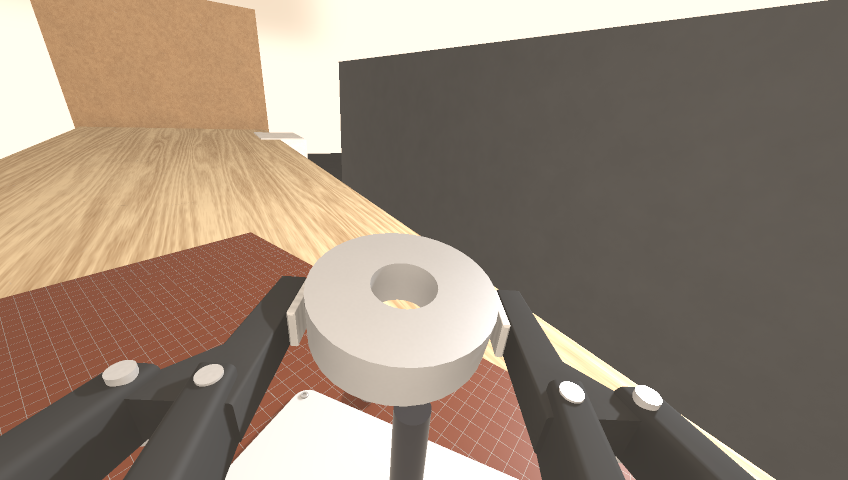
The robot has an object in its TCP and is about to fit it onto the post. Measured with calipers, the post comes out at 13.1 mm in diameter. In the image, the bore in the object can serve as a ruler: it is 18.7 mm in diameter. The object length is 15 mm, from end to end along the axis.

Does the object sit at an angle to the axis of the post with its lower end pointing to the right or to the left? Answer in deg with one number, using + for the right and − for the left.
-4
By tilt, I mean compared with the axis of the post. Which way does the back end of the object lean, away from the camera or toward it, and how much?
Toward the camera, 9 degrees.
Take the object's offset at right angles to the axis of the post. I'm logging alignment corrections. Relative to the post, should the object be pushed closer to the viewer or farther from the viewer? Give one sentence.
It should be pushed closer to the viewer.
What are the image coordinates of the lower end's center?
(399, 321)
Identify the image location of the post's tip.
(412, 407)
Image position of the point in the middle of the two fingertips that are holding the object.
(402, 298)
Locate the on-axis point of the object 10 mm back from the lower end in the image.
(402, 297)
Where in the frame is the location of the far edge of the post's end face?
(413, 391)
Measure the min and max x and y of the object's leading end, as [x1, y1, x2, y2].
[307, 267, 484, 406]
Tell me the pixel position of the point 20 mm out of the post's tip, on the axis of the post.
(416, 363)
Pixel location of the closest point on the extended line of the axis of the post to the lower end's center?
(419, 325)
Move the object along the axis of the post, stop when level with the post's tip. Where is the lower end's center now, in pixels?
(394, 403)
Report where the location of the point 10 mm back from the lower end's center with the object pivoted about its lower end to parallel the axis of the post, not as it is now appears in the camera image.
(400, 293)
